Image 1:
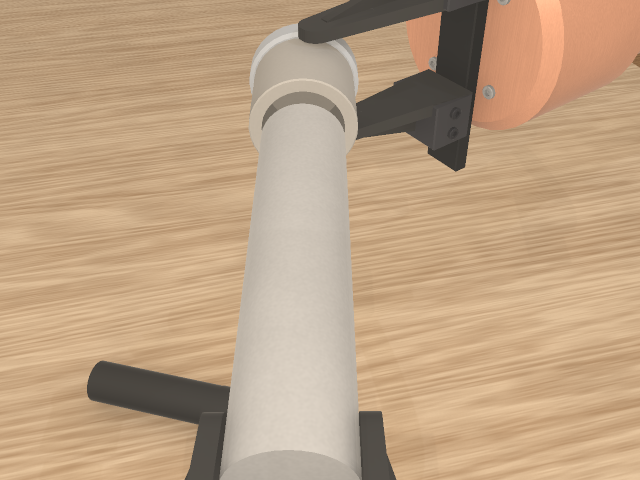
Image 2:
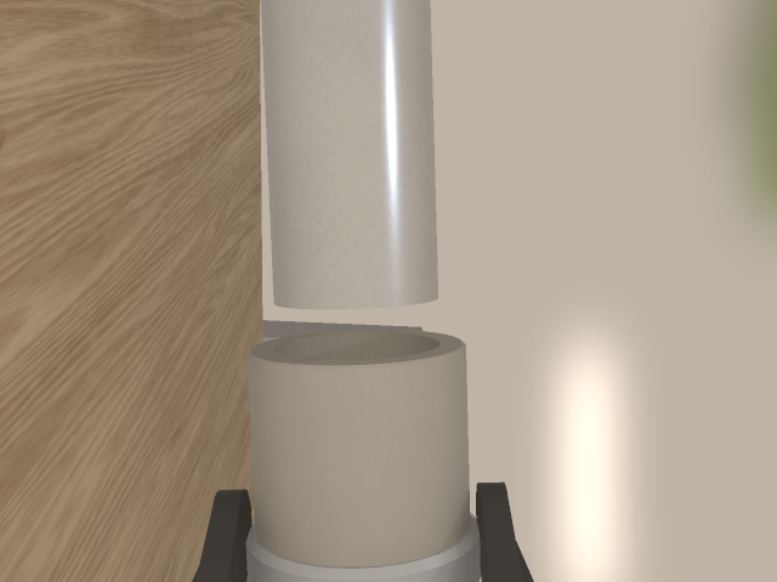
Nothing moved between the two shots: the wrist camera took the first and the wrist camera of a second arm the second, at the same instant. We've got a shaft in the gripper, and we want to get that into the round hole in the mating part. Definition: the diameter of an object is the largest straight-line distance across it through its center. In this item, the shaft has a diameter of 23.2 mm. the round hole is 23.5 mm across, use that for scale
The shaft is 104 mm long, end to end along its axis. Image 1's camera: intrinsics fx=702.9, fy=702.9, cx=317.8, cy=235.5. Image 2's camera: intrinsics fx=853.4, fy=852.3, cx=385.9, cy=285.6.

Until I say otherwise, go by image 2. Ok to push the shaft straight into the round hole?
Yes. It's lined up and straight, so slide it straight in.
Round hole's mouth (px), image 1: [303, 128]
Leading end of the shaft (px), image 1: [303, 140]
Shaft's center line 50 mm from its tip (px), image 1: [298, 263]
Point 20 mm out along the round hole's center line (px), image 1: [302, 169]
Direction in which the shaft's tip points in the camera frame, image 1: [0.00, -0.64, 0.77]
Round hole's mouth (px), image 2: [357, 345]
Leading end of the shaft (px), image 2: [356, 300]
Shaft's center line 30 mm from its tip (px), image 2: [348, 84]
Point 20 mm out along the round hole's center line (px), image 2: [352, 203]
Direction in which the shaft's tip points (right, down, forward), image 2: [0.03, 1.00, 0.09]
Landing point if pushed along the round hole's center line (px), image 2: [358, 345]
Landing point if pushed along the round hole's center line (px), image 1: [303, 128]

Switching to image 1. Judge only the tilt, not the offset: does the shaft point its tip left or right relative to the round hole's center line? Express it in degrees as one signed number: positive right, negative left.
1
